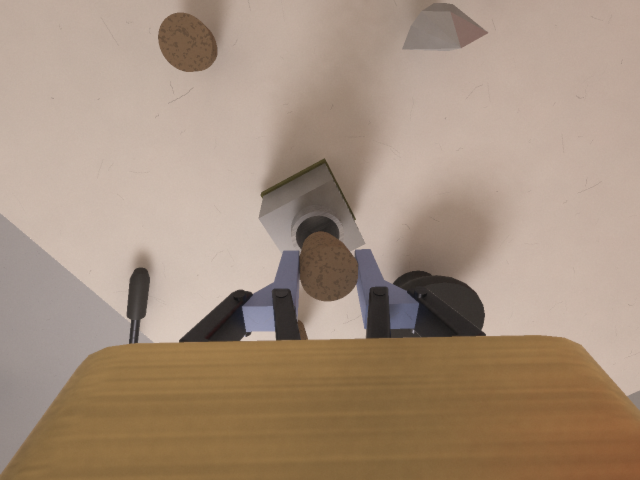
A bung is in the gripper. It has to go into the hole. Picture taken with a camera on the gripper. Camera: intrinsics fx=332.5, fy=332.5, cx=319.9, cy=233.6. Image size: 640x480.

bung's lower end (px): (320, 248)
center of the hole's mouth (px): (317, 236)
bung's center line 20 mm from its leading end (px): (325, 263)
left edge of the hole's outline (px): (296, 240)
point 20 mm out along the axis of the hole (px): (321, 253)
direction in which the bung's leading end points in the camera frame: [-0.13, -0.29, 0.95]
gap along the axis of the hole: 14.7 mm
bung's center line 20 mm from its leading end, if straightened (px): (324, 269)
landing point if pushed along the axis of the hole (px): (317, 236)
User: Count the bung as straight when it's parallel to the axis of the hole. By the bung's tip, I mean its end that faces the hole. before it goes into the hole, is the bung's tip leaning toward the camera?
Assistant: no
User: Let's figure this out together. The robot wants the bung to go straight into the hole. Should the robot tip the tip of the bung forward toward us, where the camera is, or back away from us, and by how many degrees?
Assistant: Forward toward us, 7.2 degrees.
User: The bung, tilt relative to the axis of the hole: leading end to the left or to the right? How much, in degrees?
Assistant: 3.5 degrees left
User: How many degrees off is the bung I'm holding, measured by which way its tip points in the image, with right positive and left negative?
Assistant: -3.5°
